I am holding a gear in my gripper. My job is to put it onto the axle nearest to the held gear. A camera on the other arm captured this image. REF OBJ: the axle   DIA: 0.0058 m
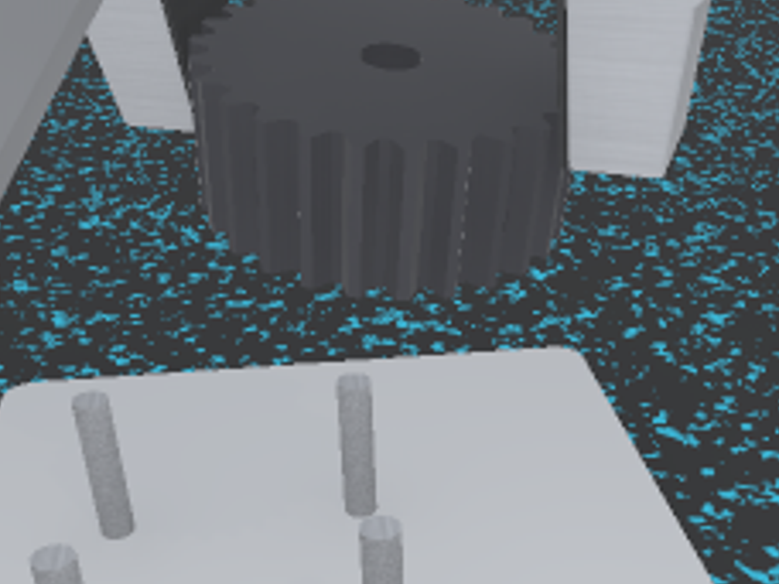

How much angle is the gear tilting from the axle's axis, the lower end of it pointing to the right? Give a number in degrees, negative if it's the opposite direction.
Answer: -4
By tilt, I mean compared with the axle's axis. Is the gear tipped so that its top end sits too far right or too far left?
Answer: right
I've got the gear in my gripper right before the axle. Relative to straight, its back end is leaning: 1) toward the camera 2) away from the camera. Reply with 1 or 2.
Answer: 1
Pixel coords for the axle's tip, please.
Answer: (380, 527)
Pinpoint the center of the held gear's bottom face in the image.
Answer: (384, 198)
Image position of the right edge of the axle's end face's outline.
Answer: (401, 526)
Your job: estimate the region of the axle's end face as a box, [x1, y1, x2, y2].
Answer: [358, 515, 401, 540]
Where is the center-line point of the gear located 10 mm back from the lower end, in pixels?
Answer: (388, 110)
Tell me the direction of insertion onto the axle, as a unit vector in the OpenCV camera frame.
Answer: [-0.01, 0.81, 0.58]
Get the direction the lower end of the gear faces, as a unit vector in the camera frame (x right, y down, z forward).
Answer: [-0.09, 0.70, 0.71]
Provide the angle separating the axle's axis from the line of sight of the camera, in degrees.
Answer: 55°
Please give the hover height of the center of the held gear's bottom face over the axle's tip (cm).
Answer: 4.46 cm
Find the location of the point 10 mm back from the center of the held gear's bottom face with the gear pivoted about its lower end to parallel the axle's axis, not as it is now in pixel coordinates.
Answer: (381, 104)
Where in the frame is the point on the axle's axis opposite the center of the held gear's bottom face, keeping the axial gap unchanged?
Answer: (365, 199)
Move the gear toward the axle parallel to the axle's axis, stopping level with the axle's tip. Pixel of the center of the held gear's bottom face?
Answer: (395, 526)
